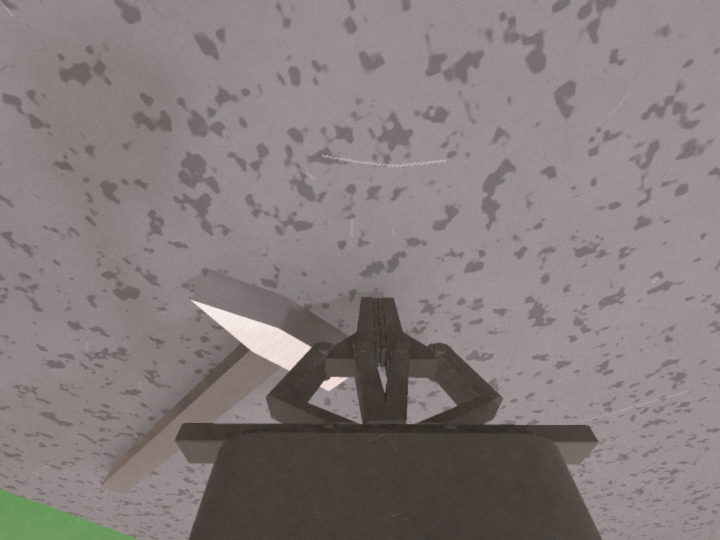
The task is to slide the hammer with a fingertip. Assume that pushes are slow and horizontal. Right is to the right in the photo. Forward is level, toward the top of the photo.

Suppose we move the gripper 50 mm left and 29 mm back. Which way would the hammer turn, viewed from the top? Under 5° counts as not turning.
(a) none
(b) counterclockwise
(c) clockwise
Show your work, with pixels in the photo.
The push goes from [376, 306] to [280, 347].
In the photo, it goes mostly left.
The center of mass is at [270, 353]. Projected to the push's height, it's at [271, 348].
The push's line passes through the center of mass.
Pushing left, through the center of mass, slides it with almost no turn.
Answer: a

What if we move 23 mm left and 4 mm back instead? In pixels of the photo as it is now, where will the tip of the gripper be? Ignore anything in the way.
[329, 312]

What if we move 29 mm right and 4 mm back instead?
[436, 313]
